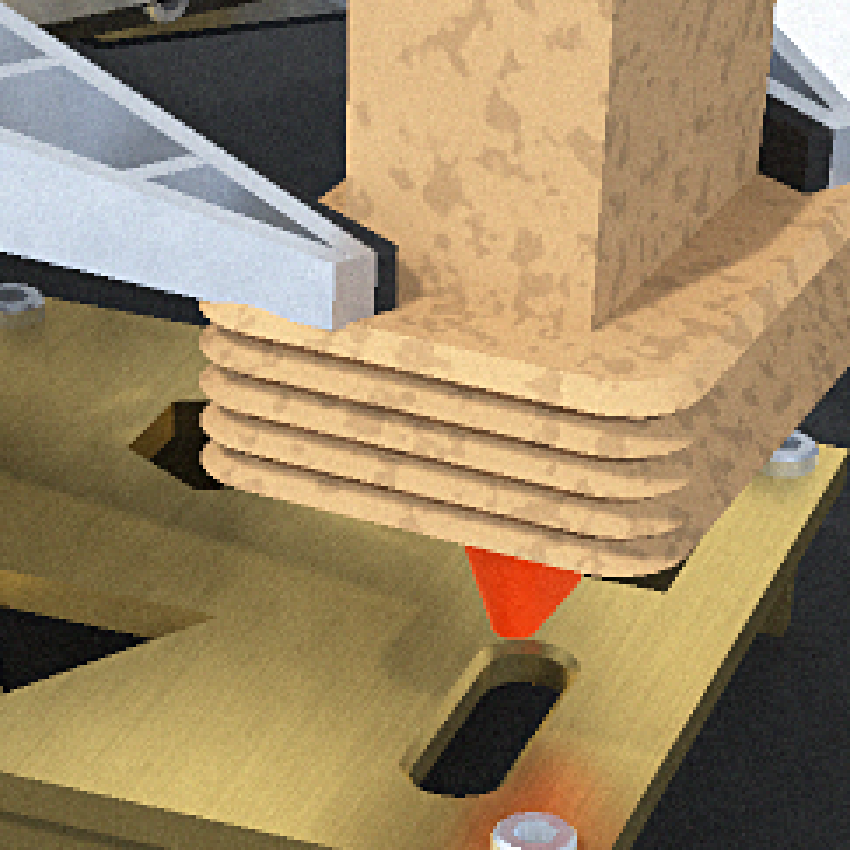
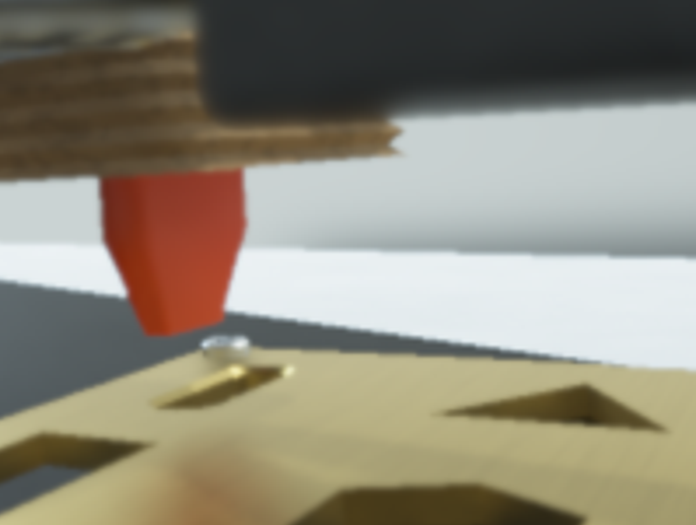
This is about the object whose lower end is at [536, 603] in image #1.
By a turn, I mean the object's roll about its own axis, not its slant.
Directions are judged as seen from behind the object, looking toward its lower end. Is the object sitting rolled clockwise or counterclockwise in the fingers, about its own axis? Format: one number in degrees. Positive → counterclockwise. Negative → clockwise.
28

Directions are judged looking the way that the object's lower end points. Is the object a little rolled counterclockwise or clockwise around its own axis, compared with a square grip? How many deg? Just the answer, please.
28° counterclockwise

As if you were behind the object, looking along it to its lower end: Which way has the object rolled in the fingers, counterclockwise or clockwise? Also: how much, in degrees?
28° counterclockwise
